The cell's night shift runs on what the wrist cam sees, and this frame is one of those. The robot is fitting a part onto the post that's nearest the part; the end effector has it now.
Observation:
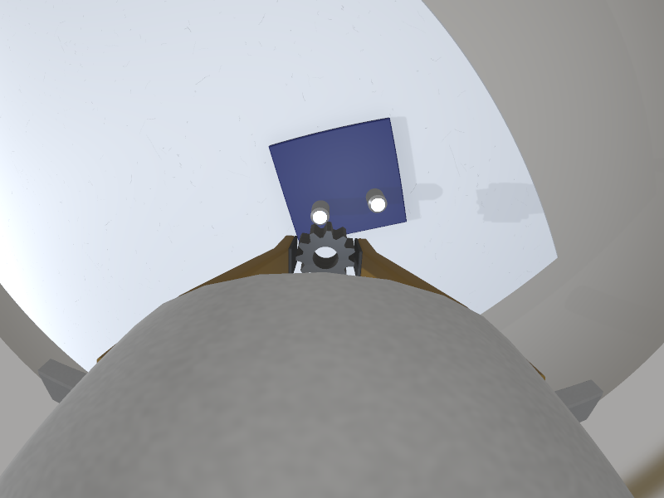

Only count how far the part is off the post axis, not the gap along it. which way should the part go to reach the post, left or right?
left
